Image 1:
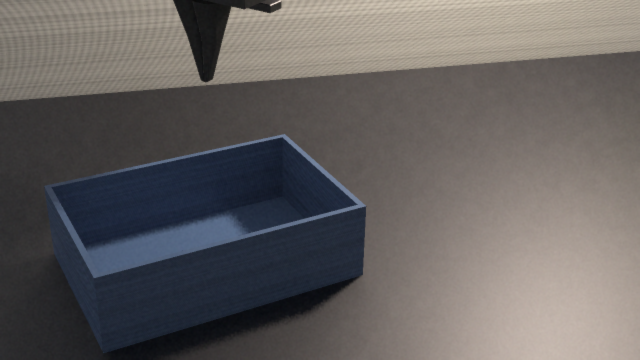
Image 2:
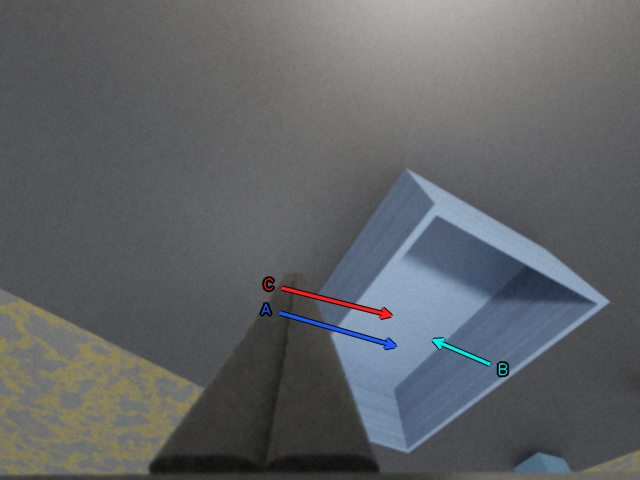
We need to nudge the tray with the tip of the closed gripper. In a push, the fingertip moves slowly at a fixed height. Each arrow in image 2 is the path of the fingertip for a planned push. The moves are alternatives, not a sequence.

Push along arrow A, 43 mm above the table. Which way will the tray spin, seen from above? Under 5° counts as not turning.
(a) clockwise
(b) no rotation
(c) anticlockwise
b

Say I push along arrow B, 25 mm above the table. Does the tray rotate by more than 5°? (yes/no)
no
